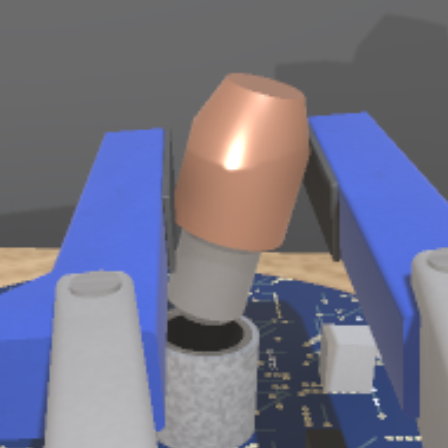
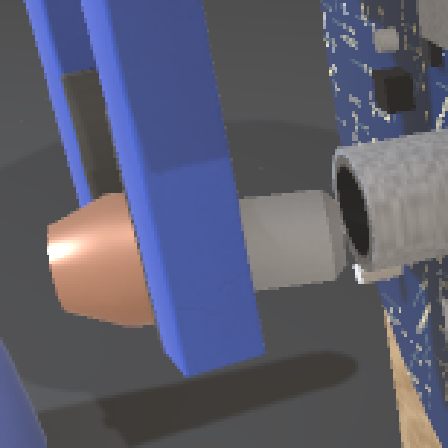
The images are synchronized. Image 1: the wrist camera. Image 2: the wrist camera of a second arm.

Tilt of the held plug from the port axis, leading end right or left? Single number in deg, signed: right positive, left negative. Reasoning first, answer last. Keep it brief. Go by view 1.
Leading end at [201, 311]
30 mm back along its center line: [256, 117]
If it were straight, that would be at [207, 111]
The difference has a component of 49.4 px right
At about 7.46 px/mm, that's 49.4 / 7.46 = 6.6 mm
Its tail end leans asin(6.6 / 30) = 13° that way, so its leading end points left
Answer: -13
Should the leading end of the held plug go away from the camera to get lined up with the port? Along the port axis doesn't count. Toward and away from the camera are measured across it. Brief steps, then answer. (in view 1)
View 1: leading end at [201, 311], port at [202, 331]
View 2: leading end at [341, 233], port at [353, 211]
Let g be the gap along the axis, d the offset away from view 1's camera, and s the offset to the right in view 1
s ≈ -0.2 mm
In view 1 it looks 3.0 mm out along the axis: 0.88 g + 0.47 d = 3.0
In view 2 it looks 2.4 mm across the axis (down is positive): 0.92 d - 0.39 s = 2.4
Solving: g = 2.1 mm, d = 2.5 mm
Answer: No
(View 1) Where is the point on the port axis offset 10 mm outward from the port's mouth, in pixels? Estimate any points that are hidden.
[204, 268]
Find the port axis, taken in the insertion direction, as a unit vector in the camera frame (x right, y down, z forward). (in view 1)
[0.00, 0.94, 0.33]
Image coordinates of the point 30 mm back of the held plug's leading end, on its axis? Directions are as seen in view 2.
[96, 264]
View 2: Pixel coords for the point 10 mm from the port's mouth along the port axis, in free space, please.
[277, 227]
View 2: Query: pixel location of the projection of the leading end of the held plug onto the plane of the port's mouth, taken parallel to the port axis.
[356, 230]
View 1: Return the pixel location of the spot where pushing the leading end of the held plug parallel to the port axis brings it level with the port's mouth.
[201, 323]
